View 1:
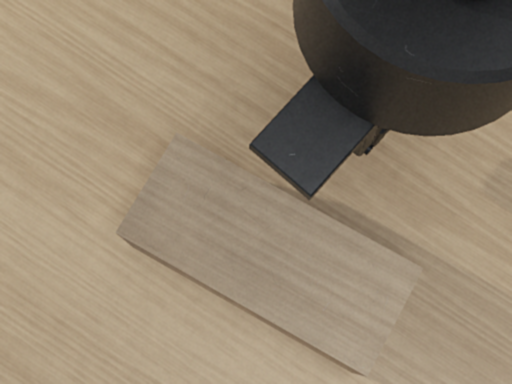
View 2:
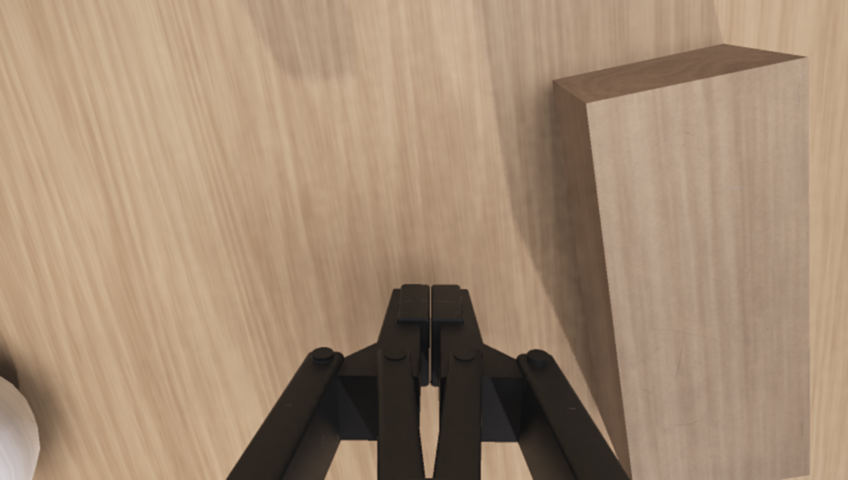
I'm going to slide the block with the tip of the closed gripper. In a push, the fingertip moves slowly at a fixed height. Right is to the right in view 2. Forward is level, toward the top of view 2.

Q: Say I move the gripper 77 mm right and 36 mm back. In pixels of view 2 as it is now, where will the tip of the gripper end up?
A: (698, 429)

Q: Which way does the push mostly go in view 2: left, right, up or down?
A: right

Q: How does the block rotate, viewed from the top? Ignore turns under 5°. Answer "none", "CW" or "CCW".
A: CCW
